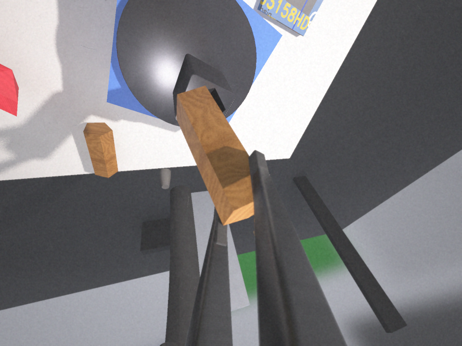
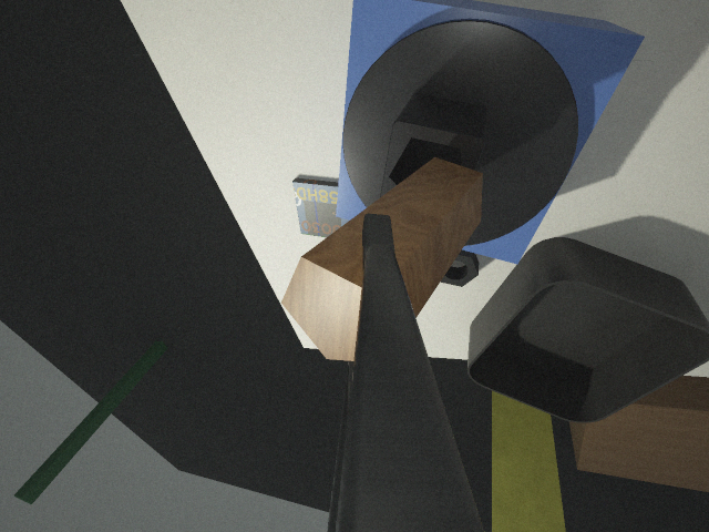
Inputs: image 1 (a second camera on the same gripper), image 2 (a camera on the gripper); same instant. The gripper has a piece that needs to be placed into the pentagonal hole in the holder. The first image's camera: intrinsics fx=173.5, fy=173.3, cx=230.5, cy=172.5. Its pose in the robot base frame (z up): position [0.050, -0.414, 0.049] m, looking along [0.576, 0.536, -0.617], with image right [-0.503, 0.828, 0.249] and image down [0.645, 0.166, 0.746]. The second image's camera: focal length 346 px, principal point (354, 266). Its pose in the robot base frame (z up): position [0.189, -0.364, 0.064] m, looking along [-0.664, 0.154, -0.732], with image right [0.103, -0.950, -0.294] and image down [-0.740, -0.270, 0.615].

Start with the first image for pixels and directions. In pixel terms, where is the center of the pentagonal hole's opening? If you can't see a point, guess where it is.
(205, 107)
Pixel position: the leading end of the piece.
(195, 106)
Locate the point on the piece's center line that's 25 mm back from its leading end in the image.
(206, 127)
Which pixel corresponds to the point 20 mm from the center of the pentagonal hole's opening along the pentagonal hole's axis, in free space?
(209, 120)
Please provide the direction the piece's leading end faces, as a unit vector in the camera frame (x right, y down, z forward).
[-0.43, -0.80, 0.43]
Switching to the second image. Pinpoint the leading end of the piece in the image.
(447, 196)
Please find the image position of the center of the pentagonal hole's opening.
(427, 174)
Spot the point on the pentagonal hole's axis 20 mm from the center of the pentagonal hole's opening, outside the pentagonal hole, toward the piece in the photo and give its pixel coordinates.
(421, 193)
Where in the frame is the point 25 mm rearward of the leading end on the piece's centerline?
(427, 217)
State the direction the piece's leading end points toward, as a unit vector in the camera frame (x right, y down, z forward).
[0.52, -0.49, 0.70]
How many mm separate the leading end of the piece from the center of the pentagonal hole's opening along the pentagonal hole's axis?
11.3 mm
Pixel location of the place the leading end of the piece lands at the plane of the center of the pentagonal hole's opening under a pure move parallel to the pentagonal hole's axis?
(450, 185)
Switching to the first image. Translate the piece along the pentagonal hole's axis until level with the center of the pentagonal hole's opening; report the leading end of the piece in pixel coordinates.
(193, 99)
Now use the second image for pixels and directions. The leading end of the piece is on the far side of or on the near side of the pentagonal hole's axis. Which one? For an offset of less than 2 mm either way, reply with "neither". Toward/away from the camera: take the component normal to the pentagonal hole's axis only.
far side
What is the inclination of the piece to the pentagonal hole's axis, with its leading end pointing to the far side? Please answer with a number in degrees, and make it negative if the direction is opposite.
+3
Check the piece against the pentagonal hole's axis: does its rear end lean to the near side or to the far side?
near side
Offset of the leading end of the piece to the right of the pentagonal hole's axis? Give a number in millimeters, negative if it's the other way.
+12.0
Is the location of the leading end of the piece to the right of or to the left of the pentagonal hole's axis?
right
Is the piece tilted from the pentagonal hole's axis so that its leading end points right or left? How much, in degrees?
15 deg right
